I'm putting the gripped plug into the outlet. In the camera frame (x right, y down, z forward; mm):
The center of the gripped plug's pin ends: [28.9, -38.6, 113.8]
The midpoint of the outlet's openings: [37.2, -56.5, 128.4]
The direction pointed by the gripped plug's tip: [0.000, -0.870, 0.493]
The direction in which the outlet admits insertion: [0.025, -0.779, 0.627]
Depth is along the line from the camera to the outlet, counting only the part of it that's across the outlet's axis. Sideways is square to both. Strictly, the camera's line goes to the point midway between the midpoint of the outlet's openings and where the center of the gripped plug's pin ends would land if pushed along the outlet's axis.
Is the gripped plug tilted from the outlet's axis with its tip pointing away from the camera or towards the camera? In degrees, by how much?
9.0° towards

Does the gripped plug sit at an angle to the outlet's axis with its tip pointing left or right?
right

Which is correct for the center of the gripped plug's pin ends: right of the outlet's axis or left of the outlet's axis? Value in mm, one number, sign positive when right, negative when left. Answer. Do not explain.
-7.0

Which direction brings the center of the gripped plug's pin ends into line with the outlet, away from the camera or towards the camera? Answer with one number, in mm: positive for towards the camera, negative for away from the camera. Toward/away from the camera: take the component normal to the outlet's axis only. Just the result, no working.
-3.4
